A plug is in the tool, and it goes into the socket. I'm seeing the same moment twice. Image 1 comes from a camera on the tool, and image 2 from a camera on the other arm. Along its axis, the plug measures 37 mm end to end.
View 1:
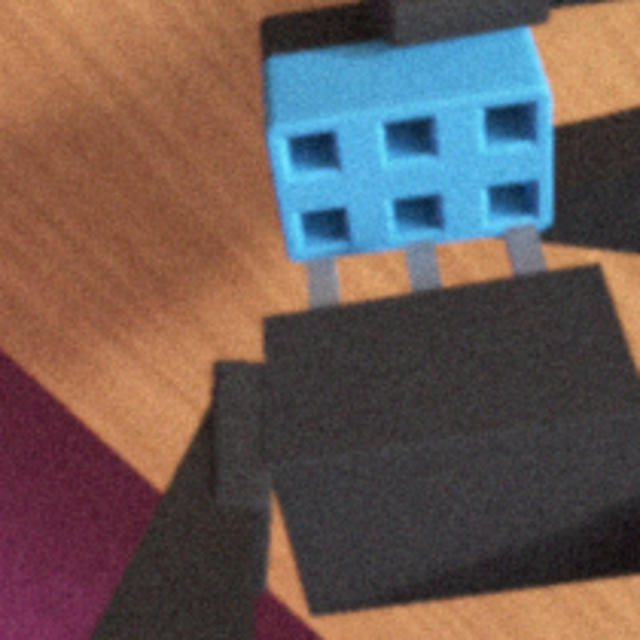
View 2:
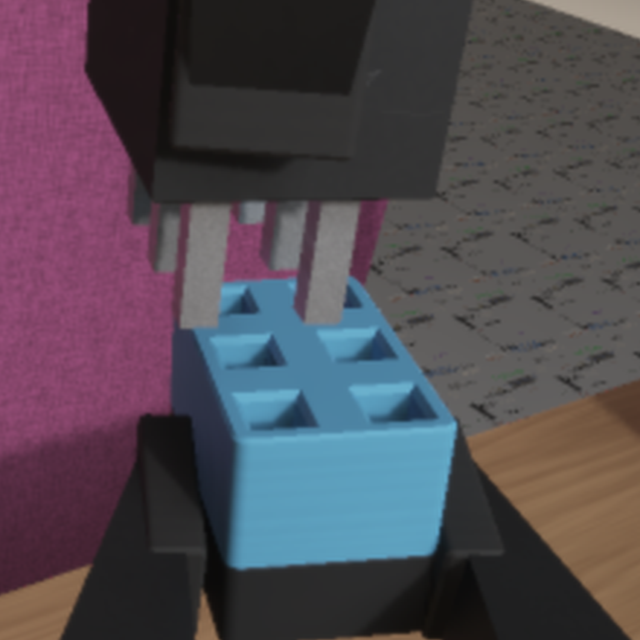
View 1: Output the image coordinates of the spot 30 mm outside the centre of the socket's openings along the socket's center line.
(443, 351)

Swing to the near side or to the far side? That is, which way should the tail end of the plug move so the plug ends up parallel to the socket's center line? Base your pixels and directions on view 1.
Far side

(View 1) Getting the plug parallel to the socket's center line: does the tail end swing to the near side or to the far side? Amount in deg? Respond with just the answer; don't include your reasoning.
Far side, 3 degrees

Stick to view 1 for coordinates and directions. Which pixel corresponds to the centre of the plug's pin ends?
(425, 290)

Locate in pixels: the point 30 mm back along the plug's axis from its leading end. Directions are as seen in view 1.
(458, 469)

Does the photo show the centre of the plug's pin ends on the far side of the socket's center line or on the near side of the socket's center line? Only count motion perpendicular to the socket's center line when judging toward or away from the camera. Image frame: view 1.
Far side

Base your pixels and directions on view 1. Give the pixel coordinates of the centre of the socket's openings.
(412, 181)

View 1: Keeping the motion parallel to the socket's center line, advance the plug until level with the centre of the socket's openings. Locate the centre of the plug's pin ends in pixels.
(416, 235)

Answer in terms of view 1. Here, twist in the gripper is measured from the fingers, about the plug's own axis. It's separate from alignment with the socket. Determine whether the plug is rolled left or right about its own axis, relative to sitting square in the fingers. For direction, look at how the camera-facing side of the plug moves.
Left

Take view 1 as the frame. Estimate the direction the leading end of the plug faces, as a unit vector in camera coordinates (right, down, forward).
[0.00, -0.64, 0.77]

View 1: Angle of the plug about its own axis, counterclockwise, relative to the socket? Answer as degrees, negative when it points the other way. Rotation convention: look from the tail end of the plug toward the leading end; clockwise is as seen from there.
2

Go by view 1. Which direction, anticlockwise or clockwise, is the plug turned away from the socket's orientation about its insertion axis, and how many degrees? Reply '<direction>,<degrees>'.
anticlockwise,2

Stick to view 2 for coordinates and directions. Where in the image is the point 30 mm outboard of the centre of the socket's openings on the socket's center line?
(327, 75)

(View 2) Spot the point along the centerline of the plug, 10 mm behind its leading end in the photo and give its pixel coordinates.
(234, 172)

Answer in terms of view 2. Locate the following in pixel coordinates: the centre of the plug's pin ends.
(224, 263)

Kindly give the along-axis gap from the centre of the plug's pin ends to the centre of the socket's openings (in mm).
10.4 mm

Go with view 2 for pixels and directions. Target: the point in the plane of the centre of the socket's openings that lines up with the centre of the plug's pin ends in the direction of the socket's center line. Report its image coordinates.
(219, 351)

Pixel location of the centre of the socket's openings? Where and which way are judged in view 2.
(302, 347)

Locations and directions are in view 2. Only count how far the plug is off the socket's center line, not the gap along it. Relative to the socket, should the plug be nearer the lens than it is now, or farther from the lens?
Farther

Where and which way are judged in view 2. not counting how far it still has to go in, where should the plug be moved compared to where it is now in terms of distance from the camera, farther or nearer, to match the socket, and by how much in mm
farther, 2.2 mm
